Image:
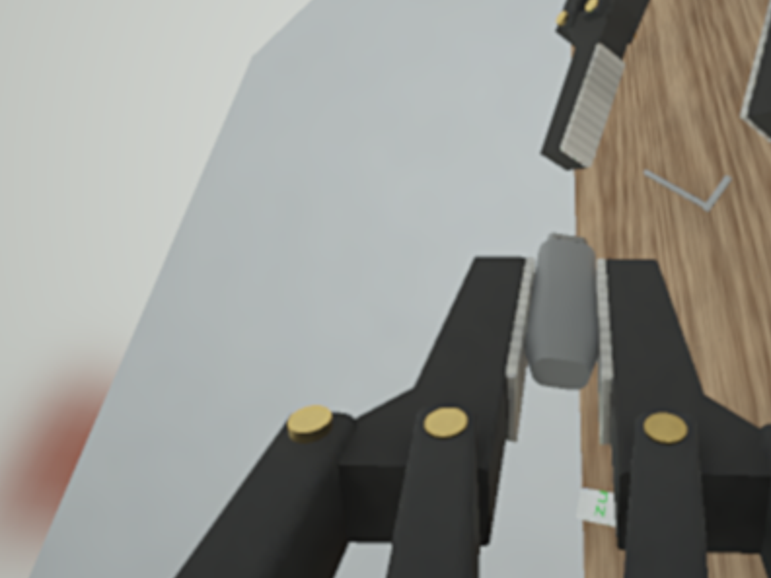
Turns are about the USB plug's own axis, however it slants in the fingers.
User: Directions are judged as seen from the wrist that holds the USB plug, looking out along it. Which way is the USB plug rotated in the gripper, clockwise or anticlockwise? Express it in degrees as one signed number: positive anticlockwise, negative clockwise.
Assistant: -8

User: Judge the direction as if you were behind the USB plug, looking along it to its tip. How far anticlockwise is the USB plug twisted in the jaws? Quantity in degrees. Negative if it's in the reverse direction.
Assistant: -8

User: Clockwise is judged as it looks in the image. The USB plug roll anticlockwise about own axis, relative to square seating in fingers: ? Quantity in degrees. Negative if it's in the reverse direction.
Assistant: -8
